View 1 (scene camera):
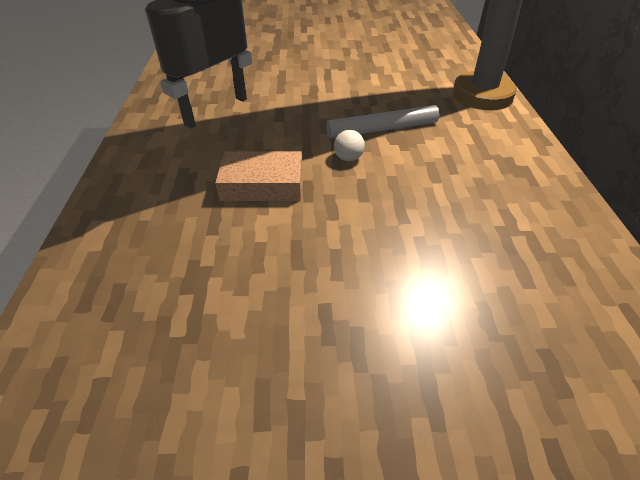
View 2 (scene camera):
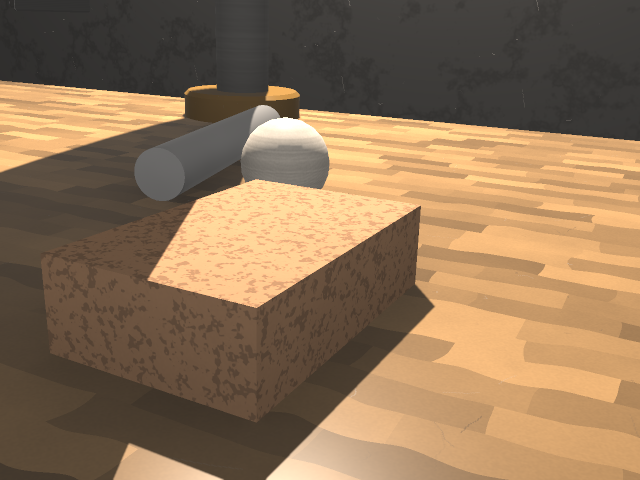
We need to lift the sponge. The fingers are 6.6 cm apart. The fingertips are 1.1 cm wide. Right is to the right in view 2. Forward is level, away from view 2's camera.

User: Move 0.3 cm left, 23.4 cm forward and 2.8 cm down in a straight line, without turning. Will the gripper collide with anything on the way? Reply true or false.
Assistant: false
